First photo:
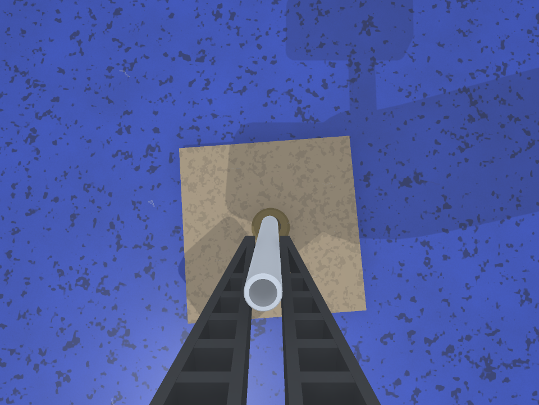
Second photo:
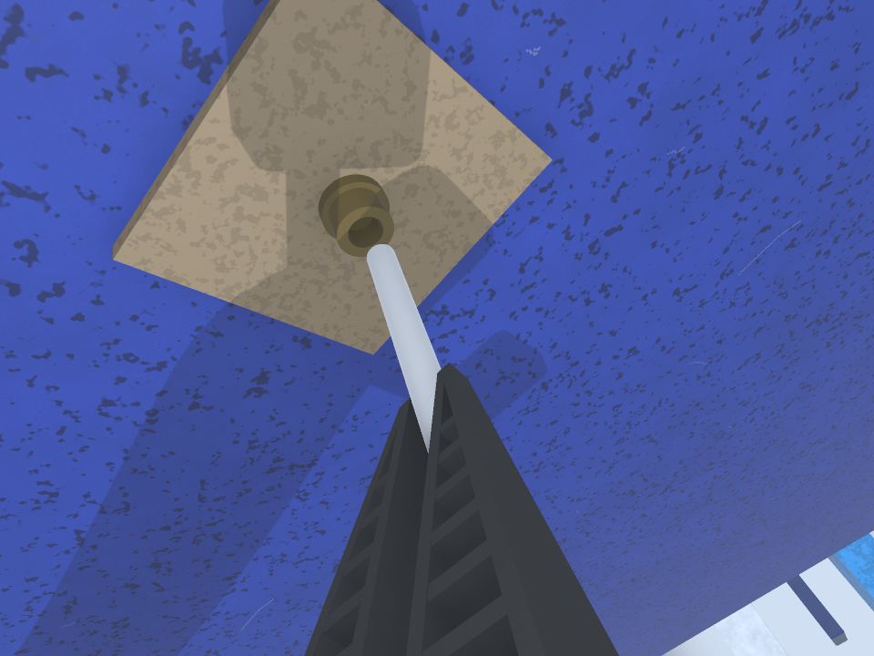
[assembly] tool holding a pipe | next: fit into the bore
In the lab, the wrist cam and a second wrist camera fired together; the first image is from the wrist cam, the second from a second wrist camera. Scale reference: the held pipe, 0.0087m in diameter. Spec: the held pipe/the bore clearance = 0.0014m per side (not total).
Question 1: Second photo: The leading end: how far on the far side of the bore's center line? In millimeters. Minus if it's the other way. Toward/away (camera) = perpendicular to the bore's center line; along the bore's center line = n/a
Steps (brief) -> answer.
Leading end at (381, 256), bore at (365, 232)
Gap along the axis ≈ 12.9 mm
Pushed straight in, it lands at (368, 232)
Its miss has a component of 1.3 px away from the camera
Scale that way ≈ 2.55 px/mm
Offset = 1.3 / 2.55 = 0.5 mm
Final answer: 0.5
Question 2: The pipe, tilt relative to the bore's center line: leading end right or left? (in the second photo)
right
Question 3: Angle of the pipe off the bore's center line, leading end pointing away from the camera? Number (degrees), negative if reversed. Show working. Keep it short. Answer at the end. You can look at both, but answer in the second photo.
Leading end at (381, 256)
50 mm back along its center line: (418, 362)
If it were straight, that would be at (441, 377)
The difference has a component of 21.1 px towards the camera
At about 2.54 px/mm, that's 21.1 / 2.54 = 8.3 mm
Its rear end leans asin(8.3 / 50) = 10° that way, so its leading end points away from the camera
Final answer: 10
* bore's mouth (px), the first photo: (270, 226)
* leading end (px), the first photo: (269, 224)
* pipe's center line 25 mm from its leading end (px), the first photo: (268, 231)
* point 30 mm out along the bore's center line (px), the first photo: (270, 224)
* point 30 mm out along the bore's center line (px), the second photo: (395, 292)
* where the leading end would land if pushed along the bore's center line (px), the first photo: (269, 225)
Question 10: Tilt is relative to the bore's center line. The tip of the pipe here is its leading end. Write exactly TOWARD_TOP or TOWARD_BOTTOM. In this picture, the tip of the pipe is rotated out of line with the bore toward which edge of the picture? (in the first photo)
TOWARD_TOP
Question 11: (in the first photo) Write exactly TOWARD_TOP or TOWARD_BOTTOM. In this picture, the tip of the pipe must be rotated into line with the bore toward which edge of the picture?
TOWARD_BOTTOM
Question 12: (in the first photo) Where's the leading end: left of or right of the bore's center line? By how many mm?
0.5 mm left
